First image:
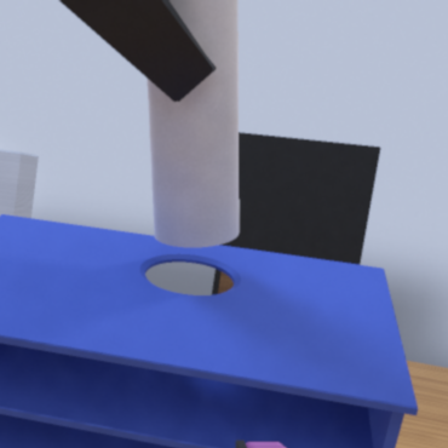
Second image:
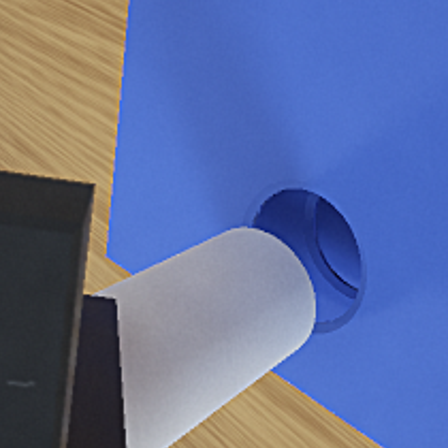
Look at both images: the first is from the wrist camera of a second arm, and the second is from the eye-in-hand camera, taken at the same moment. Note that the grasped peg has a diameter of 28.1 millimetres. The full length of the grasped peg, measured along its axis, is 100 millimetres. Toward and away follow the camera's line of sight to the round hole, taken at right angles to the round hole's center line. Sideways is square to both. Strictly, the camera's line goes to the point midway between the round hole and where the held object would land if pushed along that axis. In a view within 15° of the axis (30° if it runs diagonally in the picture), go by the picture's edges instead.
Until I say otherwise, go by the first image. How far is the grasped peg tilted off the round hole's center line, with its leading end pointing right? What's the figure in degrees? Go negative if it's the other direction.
8
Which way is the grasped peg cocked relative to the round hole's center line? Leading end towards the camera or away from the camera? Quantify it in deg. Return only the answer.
1° towards
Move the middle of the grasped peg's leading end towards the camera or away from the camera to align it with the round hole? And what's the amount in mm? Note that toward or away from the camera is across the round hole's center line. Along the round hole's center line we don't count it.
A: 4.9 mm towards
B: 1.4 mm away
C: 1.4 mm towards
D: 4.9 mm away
A
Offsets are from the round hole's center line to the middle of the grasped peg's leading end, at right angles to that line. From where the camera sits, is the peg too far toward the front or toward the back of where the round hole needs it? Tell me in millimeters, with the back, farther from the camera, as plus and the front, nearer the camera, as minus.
+4.9 mm
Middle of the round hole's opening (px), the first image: (189, 273)
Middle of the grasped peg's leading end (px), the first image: (196, 233)
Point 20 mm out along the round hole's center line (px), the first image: (196, 217)
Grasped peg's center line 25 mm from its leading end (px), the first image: (194, 159)
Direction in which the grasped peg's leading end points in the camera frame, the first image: [0.08, 0.92, 0.38]
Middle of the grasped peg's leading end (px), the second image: (255, 292)
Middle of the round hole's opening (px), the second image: (298, 257)
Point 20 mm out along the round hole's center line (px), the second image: (234, 281)
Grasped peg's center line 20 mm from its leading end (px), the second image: (196, 328)
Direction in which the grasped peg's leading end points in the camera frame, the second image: [0.66, -0.24, 0.71]
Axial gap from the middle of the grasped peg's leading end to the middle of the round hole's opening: 12.7 mm
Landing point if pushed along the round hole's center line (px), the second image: (294, 277)
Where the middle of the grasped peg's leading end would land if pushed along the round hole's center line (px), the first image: (191, 268)
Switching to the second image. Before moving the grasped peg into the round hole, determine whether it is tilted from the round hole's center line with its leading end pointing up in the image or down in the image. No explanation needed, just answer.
Up
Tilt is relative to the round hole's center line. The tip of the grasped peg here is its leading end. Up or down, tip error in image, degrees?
Up 6°
